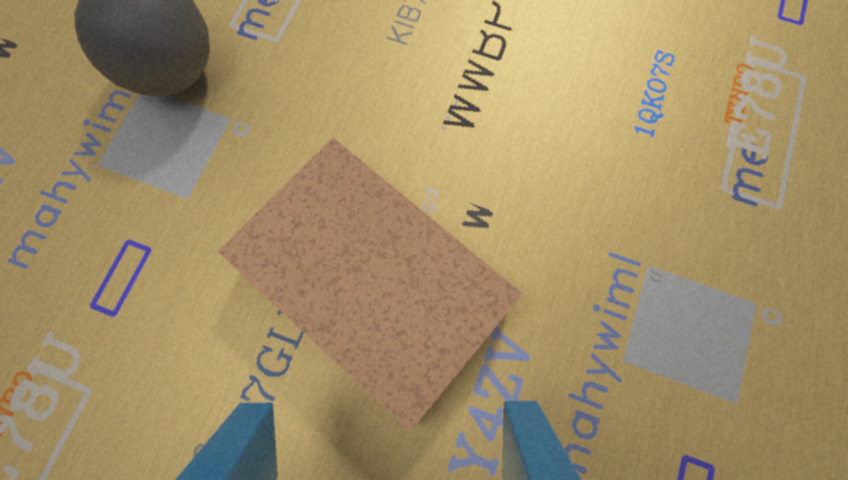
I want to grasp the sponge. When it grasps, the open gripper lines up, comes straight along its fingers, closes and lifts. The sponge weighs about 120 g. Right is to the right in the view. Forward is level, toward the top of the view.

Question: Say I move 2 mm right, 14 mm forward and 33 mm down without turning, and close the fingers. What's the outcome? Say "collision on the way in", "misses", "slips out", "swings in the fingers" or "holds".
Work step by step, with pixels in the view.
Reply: Open fingertips: (312, 383) and (490, 382)
Their height above the table: 17 mm
Way in: clear.
The fingers overlap it by 14 mm from their tips.
They meet a corner or a slope.
That's too steep for friction to hold.
Answer: slips out

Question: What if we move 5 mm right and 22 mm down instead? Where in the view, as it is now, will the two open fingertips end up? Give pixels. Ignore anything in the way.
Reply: (313, 430) and (508, 429)

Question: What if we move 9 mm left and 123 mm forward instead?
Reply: (278, 56) and (460, 55)

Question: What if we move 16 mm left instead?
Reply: (219, 440) and (445, 439)

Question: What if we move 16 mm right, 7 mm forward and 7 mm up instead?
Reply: (329, 416) and (564, 414)

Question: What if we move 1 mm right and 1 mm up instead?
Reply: (276, 441) and (504, 439)

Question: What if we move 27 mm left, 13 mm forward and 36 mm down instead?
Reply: (233, 387) and (409, 386)
